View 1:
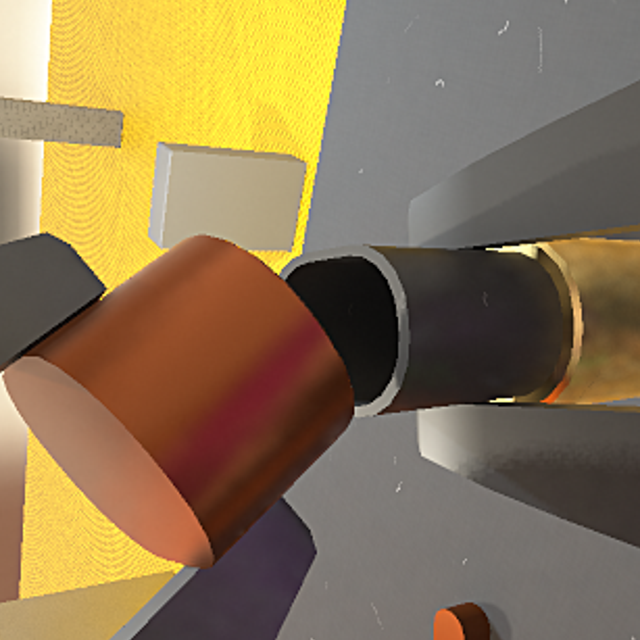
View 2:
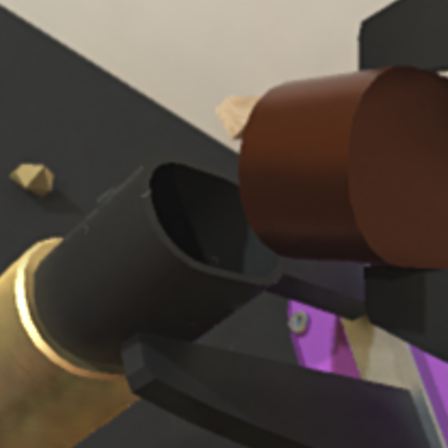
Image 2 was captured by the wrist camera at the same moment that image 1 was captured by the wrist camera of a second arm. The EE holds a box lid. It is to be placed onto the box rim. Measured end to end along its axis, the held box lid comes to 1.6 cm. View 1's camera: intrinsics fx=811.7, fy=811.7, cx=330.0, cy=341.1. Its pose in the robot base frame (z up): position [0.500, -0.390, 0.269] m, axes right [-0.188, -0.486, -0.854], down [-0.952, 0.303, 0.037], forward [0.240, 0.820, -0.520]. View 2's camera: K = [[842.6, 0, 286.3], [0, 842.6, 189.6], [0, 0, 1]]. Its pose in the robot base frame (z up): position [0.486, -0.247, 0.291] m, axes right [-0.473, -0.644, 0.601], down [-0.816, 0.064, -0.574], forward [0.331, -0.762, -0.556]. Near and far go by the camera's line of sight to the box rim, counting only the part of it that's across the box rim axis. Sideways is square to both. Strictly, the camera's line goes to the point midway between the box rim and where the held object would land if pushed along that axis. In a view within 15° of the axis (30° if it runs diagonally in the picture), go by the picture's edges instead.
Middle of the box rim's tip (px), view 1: (330, 332)
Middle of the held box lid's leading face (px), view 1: (242, 344)
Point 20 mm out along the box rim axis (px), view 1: (151, 340)
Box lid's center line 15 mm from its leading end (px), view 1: (111, 457)
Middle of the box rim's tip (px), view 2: (217, 219)
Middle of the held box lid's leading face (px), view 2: (321, 173)
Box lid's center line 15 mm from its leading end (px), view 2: (423, 170)
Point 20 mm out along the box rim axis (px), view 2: (331, 125)
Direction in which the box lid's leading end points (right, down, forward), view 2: [-0.70, 0.01, 0.71]
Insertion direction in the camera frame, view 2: [-0.68, 0.55, 0.48]
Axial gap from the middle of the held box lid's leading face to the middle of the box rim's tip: 13.7 mm
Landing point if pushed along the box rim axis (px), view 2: (246, 232)
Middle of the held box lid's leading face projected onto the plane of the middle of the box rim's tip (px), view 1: (361, 338)

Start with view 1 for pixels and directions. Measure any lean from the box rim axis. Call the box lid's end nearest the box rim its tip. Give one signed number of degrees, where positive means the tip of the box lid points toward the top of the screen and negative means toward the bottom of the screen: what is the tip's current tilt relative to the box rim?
34

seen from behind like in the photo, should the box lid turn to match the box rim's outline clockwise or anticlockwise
clockwise

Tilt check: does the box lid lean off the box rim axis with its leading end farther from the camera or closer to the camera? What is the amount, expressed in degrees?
Closer, 2°

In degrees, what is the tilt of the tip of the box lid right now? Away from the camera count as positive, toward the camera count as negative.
-2°

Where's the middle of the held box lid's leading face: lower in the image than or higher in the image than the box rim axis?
Lower

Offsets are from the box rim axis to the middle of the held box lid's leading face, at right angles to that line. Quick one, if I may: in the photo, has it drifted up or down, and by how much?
Down, 0.8 mm

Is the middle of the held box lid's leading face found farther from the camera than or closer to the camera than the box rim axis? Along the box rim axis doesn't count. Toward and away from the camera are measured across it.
Closer

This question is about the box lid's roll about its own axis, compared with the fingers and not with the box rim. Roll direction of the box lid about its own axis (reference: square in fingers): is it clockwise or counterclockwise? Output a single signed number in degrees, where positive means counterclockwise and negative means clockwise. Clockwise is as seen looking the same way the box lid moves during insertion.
-6

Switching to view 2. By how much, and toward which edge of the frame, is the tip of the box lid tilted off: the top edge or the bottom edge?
25° toward the top edge
